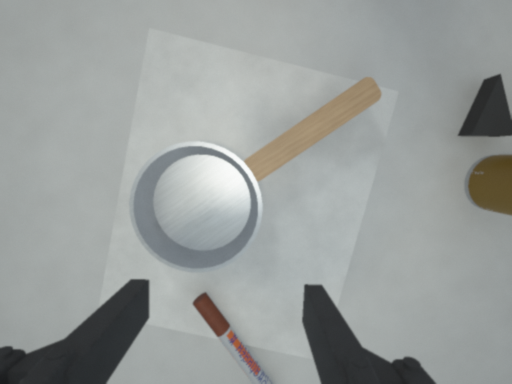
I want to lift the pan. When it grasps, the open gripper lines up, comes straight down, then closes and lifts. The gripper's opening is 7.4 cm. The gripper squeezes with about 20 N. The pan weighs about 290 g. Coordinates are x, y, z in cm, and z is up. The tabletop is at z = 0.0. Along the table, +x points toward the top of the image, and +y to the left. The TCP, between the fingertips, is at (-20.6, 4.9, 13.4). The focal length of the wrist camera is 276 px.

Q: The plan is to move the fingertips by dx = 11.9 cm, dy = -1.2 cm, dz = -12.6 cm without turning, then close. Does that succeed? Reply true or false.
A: false

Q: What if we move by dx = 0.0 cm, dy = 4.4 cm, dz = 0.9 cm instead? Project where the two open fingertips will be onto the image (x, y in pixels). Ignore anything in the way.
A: (42, 310) and (208, 314)

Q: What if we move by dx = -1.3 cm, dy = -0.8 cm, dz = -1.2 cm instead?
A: (174, 310) and (314, 314)

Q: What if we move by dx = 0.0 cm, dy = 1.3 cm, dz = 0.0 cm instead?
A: (121, 299) and (275, 303)

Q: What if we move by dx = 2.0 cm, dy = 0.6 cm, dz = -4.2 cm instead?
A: (162, 234) and (281, 238)

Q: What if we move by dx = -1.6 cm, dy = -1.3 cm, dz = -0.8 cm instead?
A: (182, 320) and (325, 324)

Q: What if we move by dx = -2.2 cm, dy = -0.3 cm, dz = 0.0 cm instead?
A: (158, 341) and (308, 345)

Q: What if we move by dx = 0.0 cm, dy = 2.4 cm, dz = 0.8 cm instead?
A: (88, 308) and (252, 313)
